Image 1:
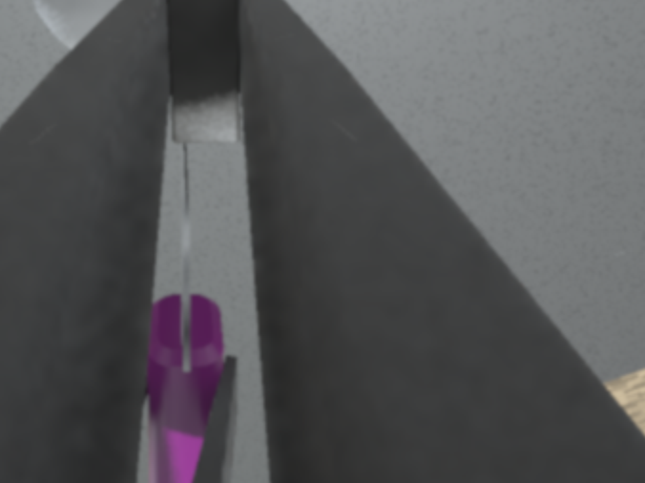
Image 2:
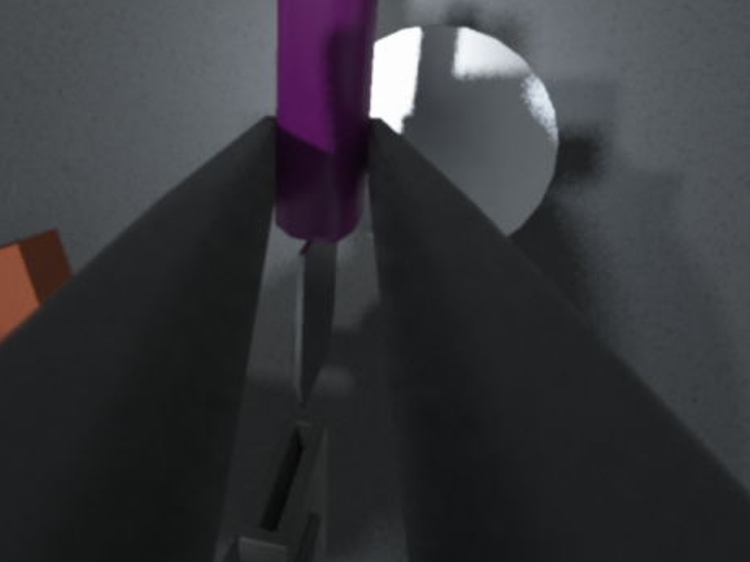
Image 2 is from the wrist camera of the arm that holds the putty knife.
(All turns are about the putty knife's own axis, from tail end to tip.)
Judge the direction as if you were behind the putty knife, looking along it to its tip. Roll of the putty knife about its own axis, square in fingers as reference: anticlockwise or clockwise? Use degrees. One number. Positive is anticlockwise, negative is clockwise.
-14
